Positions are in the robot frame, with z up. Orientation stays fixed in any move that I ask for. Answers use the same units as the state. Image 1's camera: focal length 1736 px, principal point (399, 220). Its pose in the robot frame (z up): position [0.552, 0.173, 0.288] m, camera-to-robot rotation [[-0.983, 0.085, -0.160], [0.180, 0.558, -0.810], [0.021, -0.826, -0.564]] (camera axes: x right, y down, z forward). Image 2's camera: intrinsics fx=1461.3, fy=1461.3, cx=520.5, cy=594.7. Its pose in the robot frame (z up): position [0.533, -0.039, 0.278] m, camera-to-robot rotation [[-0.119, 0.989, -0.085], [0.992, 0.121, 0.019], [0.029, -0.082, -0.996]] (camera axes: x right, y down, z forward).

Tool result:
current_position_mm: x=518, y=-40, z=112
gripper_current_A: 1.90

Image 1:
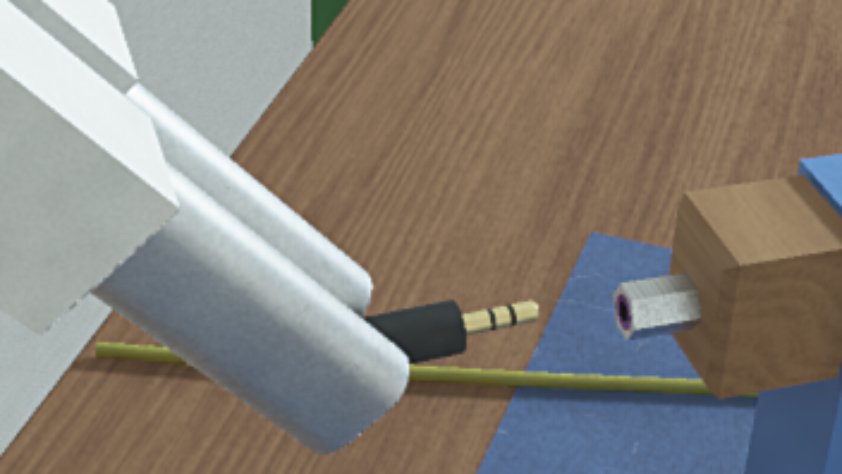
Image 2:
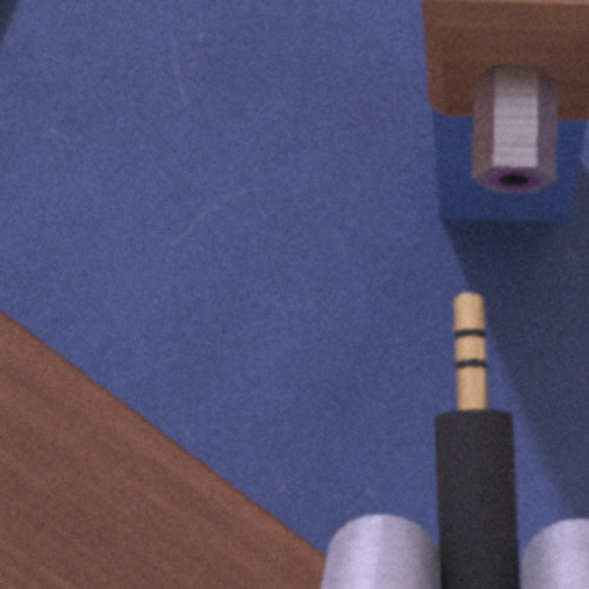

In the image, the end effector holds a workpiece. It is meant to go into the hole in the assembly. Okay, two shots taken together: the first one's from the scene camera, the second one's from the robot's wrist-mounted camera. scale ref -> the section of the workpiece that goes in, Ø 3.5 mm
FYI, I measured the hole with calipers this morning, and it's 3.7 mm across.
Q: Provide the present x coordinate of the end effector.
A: 518 mm
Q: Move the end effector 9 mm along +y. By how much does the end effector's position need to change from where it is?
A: x=0, y=9, z=0
